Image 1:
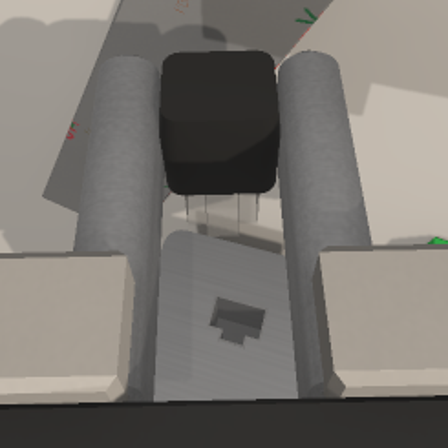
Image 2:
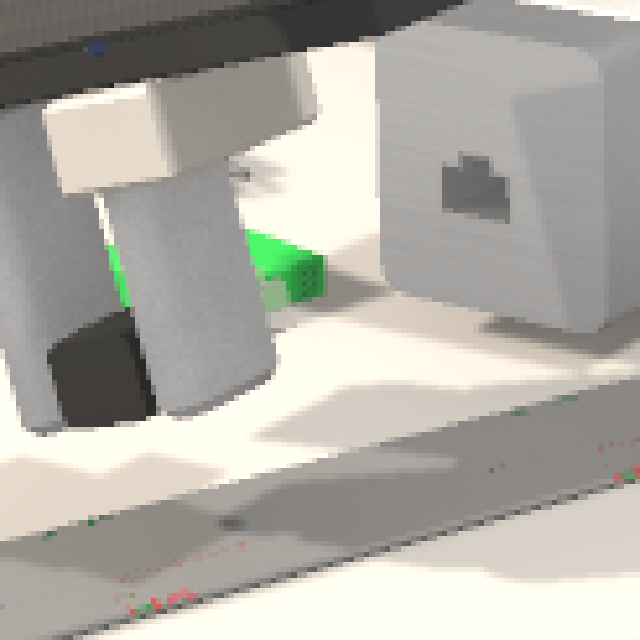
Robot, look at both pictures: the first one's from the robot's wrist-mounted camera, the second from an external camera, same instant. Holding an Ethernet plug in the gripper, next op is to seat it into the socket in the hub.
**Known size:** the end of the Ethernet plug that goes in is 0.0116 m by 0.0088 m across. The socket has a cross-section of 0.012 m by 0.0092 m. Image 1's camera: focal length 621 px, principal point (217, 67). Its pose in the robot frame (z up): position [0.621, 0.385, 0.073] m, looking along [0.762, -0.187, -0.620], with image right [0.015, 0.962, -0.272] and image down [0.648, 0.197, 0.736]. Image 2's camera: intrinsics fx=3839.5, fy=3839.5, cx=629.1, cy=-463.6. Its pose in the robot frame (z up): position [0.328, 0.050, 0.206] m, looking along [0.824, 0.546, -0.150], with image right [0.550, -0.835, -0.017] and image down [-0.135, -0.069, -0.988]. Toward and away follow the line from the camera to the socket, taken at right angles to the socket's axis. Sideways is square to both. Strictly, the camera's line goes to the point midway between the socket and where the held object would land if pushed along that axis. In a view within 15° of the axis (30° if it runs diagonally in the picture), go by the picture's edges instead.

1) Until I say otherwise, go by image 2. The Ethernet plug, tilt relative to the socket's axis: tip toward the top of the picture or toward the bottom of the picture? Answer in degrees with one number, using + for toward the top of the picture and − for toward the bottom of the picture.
0
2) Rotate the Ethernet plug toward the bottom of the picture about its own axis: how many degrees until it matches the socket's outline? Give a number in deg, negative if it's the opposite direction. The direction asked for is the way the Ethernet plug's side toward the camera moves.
17
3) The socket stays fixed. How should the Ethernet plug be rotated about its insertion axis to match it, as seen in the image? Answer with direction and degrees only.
clockwise 17 degrees
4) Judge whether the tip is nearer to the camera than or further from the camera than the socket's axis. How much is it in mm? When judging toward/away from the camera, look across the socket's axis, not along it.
nearer, 2.9 mm
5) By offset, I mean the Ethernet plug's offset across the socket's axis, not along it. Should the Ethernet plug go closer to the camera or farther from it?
Farther
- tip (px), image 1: (222, 206)
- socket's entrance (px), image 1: (237, 317)
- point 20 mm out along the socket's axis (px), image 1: (238, 286)
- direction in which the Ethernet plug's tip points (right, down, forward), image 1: [0.02, 0.65, 0.76]
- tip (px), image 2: (259, 305)
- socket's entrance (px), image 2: (475, 193)
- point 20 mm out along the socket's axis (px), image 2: (394, 232)
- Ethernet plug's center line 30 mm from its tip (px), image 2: (114, 374)
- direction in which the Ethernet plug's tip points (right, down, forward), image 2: [0.55, -0.13, 0.83]
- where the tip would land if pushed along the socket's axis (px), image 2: (492, 194)
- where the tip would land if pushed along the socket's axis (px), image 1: (224, 316)
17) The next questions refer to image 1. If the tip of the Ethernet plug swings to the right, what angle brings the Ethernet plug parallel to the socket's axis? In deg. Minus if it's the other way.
0
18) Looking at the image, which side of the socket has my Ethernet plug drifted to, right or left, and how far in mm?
Left, 3.1 mm
